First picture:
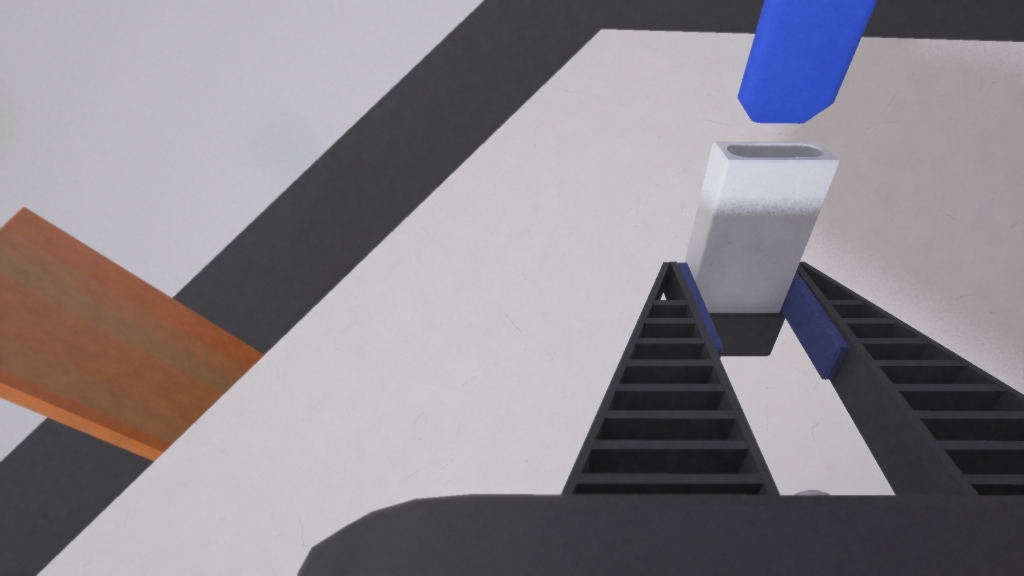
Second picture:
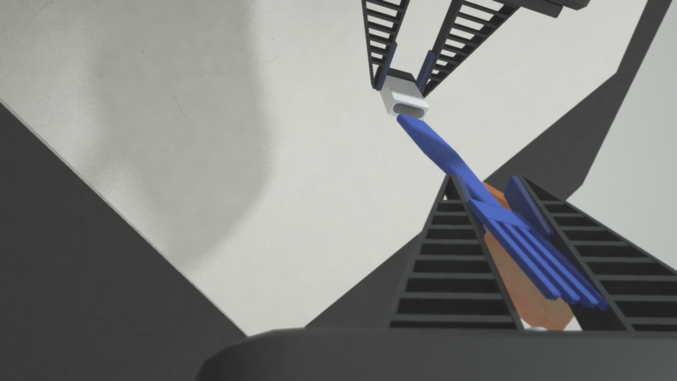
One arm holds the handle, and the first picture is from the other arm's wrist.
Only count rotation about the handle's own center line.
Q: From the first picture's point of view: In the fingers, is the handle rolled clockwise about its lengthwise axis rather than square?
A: yes
